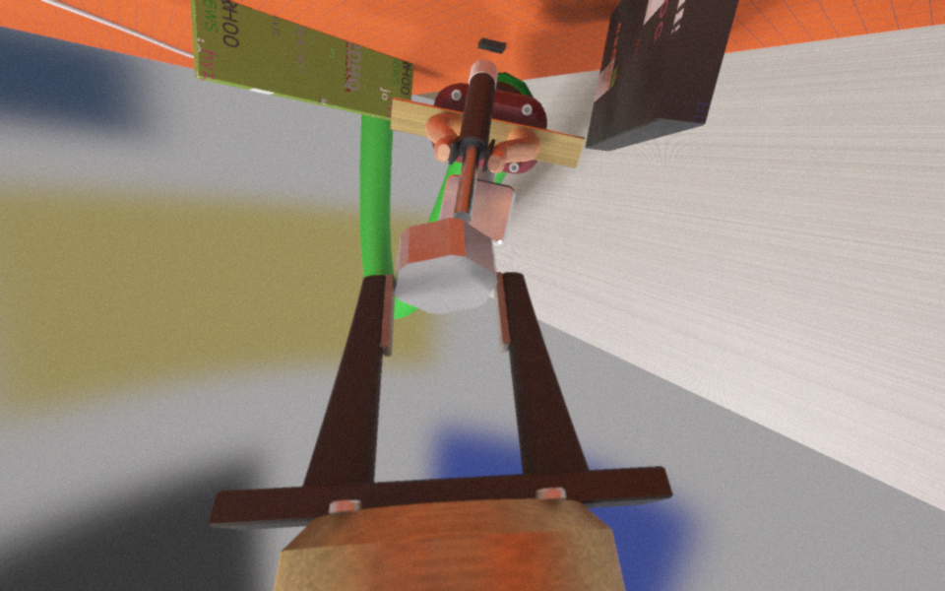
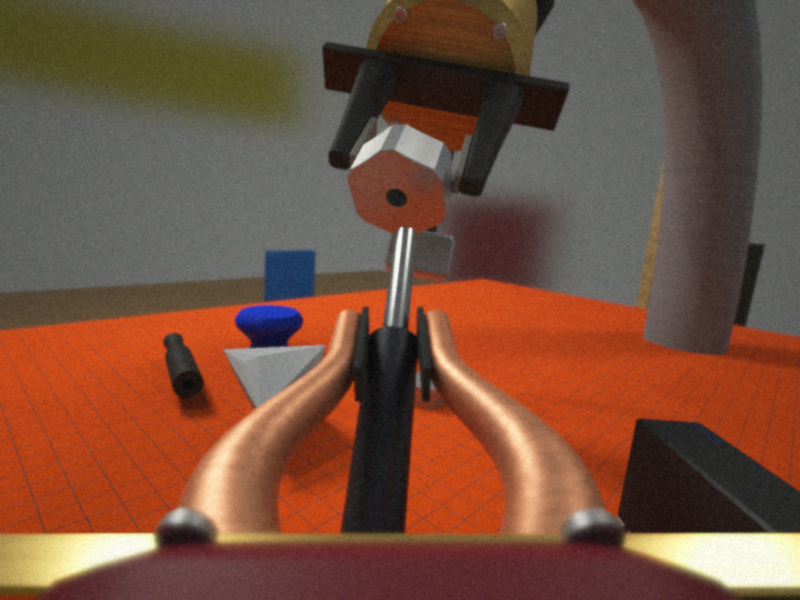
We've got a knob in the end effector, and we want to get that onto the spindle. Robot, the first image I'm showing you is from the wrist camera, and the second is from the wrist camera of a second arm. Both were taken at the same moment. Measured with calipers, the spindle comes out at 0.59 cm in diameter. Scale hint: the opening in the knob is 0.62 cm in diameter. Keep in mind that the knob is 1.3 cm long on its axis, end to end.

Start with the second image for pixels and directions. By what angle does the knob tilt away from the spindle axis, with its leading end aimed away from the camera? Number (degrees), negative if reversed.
-3

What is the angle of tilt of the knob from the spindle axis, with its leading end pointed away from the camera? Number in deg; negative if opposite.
-3

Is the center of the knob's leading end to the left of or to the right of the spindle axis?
Left

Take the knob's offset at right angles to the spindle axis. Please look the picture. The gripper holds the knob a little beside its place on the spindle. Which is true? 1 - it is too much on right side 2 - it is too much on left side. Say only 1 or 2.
2

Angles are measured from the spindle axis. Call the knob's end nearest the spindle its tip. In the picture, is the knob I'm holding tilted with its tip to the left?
Yes
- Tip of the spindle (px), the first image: [461, 219]
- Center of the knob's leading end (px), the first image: [444, 251]
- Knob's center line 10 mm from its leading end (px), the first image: [445, 278]
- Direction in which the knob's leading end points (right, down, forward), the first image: [-0.06, -0.83, 0.55]
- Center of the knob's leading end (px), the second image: [396, 198]
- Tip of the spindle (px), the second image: [405, 233]
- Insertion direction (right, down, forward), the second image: [-0.09, 0.81, -0.58]
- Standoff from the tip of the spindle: 12.6 mm
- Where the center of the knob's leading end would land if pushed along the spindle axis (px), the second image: [392, 230]
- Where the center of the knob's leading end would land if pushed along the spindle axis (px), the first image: [450, 219]

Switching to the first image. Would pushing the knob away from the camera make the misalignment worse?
Yes

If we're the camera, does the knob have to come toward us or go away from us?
toward us
